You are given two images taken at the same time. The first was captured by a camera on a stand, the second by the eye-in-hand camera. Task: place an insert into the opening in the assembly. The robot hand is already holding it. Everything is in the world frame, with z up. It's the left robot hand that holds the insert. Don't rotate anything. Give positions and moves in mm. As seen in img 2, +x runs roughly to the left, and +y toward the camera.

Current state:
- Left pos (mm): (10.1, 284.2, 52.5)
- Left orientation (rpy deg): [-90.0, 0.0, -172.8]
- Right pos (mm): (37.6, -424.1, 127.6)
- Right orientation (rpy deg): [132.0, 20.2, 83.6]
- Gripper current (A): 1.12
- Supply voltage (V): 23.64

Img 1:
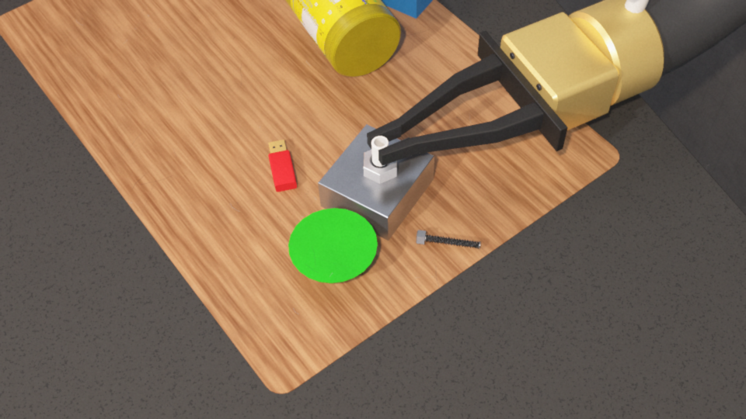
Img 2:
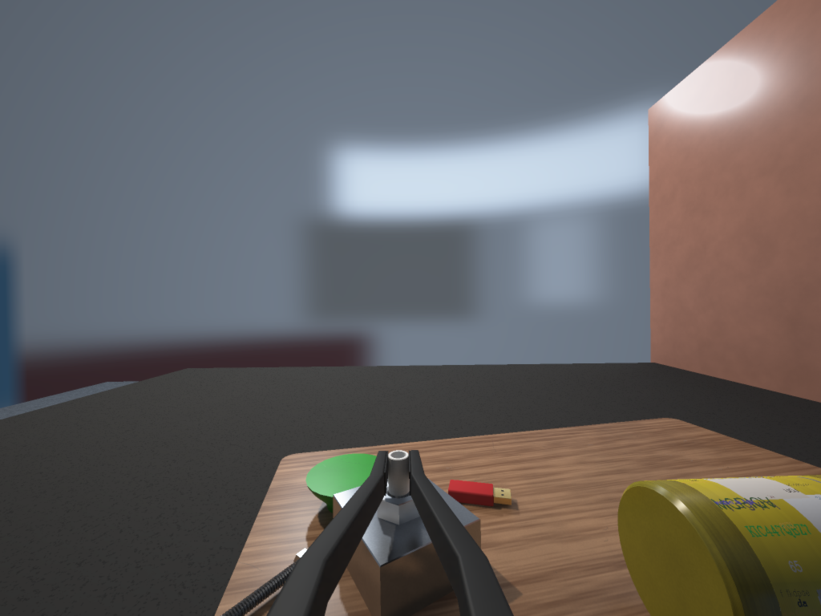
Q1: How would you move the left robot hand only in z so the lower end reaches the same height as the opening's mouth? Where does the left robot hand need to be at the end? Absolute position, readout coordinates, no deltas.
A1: (10.1, 284.2, 52.4)
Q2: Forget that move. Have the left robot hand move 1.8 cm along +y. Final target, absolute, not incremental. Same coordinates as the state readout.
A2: (10.1, 302.2, 52.5)
